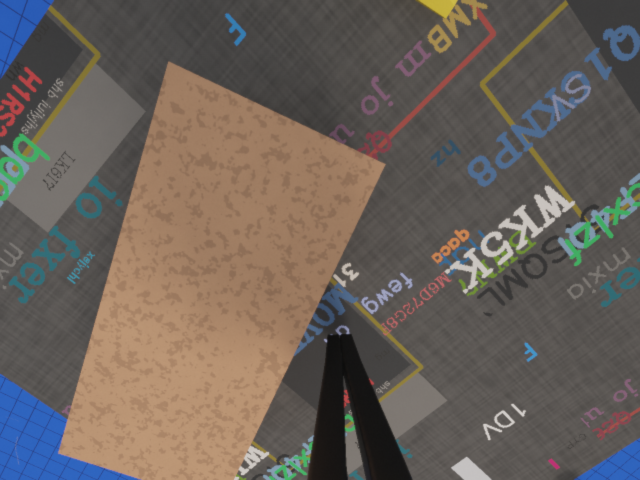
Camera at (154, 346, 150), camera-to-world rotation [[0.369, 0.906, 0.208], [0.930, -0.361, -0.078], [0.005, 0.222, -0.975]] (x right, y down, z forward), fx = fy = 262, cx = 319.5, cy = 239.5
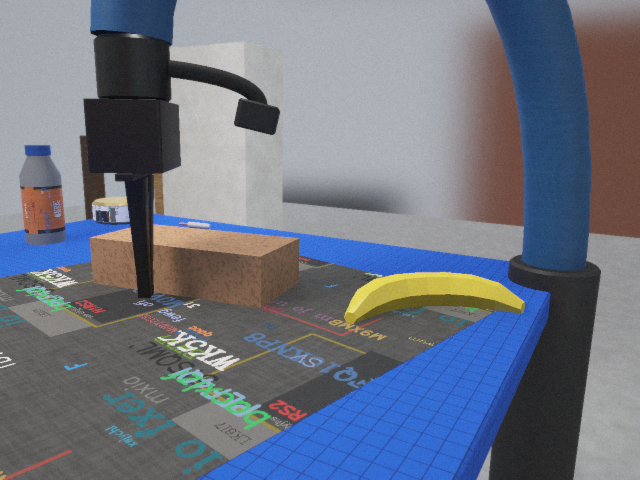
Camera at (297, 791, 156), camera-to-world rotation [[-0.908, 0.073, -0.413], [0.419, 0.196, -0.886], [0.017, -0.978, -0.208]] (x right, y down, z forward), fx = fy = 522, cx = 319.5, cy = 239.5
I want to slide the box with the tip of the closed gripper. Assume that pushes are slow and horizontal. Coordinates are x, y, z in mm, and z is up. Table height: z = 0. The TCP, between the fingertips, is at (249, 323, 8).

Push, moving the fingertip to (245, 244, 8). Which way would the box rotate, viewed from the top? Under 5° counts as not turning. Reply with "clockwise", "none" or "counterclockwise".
clockwise

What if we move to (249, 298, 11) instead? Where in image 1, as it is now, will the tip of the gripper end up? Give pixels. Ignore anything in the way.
(302, 358)

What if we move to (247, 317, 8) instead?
(329, 343)

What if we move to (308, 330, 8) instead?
(382, 412)

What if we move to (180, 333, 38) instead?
(311, 249)
